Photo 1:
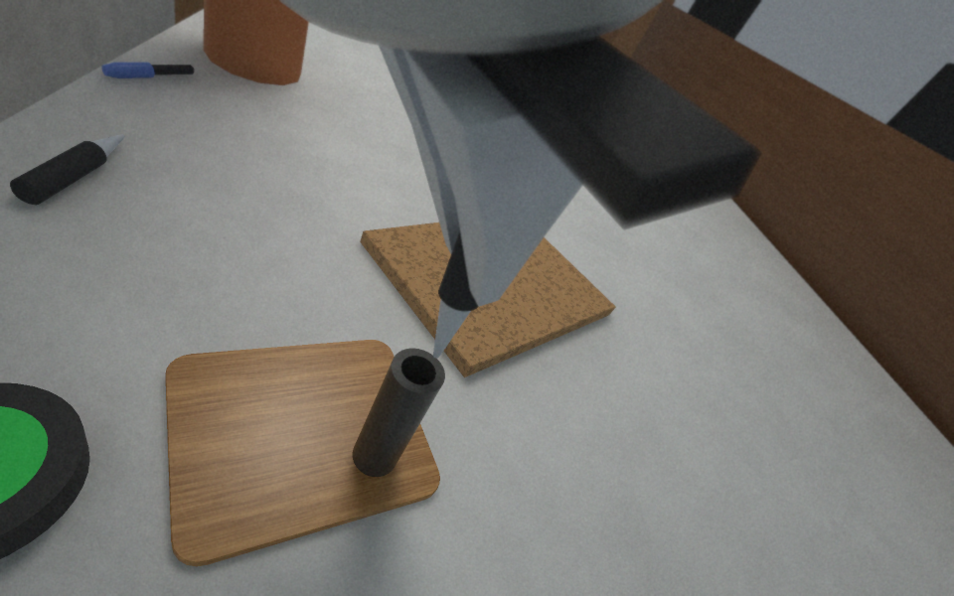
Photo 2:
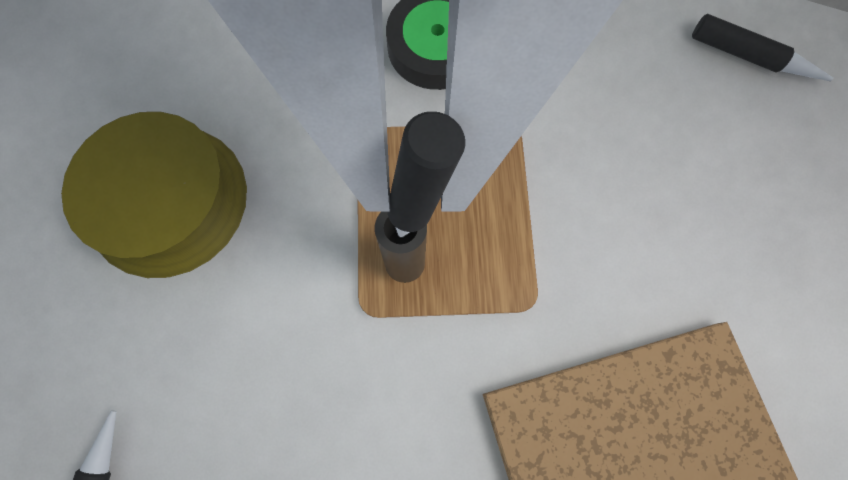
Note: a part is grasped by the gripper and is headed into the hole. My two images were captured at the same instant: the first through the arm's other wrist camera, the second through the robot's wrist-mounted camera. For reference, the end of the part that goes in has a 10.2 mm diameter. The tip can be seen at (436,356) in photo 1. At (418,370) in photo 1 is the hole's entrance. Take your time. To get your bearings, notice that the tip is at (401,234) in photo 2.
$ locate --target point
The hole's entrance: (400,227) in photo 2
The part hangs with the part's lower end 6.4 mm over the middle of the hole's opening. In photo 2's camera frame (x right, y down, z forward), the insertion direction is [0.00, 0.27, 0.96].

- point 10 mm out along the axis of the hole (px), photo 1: (428,350)
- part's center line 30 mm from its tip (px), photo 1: (465,280)
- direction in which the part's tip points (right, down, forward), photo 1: [-0.32, 0.78, 0.54]
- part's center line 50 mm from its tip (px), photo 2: (422,174)
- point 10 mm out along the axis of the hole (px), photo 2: (399,218)
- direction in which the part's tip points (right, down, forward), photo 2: [-0.12, 0.27, 0.95]
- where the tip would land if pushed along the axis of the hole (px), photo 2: (401,239)
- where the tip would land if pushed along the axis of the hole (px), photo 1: (429,368)

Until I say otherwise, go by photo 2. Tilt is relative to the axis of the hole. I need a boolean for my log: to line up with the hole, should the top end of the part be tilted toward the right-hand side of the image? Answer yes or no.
no

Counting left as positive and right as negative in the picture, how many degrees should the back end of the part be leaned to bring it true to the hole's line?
7°

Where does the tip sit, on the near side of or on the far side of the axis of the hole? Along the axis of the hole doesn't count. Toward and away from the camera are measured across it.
near side

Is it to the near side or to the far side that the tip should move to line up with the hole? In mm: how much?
far side, 4 mm

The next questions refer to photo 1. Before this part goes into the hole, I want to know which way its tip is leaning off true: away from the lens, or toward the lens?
Toward the lens

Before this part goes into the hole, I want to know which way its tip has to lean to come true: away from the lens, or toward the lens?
Away from the lens
